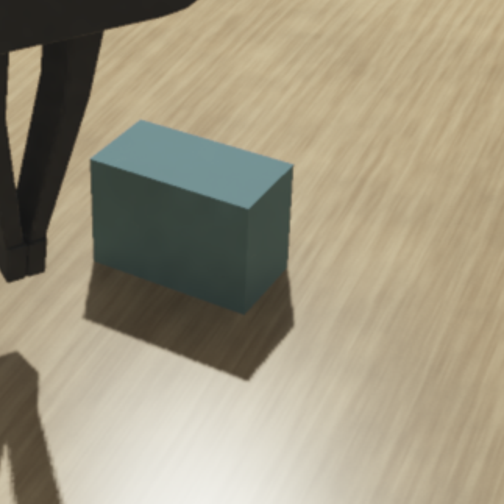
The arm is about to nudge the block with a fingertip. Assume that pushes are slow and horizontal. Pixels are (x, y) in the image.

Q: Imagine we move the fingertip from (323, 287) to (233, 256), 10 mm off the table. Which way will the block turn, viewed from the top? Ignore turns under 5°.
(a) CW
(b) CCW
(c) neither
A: c
